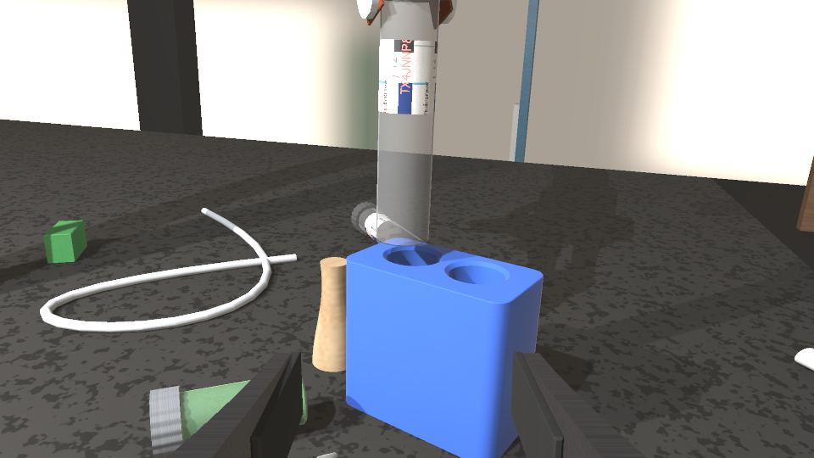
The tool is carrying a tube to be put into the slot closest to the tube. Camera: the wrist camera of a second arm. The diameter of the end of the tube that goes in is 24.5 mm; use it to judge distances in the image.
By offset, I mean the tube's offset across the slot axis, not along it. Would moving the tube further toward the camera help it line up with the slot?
No
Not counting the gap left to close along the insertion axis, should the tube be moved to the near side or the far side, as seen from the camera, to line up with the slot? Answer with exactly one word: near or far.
far
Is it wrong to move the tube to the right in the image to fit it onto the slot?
No
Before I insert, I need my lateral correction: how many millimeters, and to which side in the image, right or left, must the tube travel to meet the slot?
5.4 mm, right
